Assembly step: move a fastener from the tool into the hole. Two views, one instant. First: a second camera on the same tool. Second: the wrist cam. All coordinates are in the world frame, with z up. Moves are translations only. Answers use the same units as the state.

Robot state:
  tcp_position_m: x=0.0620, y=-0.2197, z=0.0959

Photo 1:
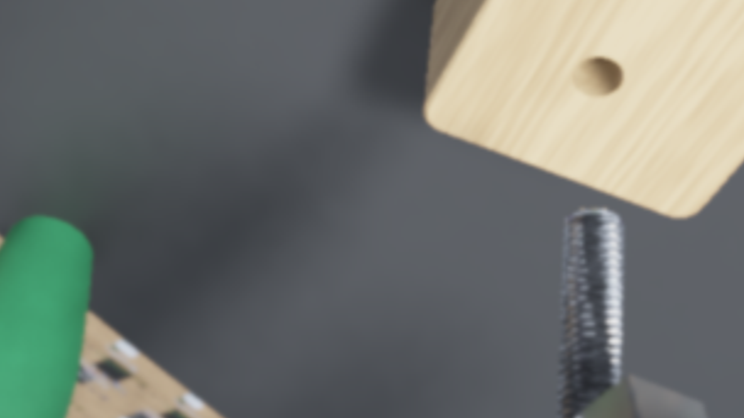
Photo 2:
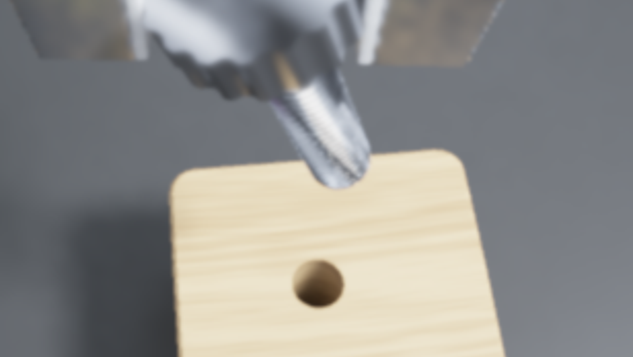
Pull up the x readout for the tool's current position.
0.0620
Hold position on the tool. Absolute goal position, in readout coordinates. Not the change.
x=0.0620, y=-0.2197, z=0.0959
